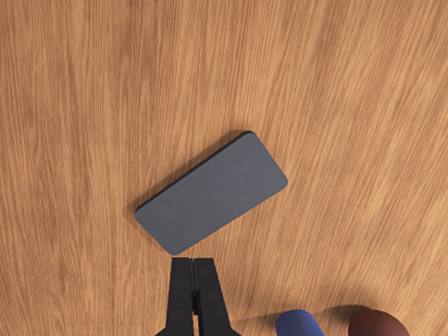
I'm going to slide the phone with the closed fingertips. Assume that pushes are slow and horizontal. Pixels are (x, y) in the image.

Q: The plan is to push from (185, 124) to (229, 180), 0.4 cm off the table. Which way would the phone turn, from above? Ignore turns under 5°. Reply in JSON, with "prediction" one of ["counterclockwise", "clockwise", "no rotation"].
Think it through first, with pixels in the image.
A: In the image, it goes mostly down.
The center of mass is at (208, 197).
The push's line passes right of the center of mass.
Pushing down, right of the center of mass, turns it clockwise.
Answer: {"prediction": "clockwise"}
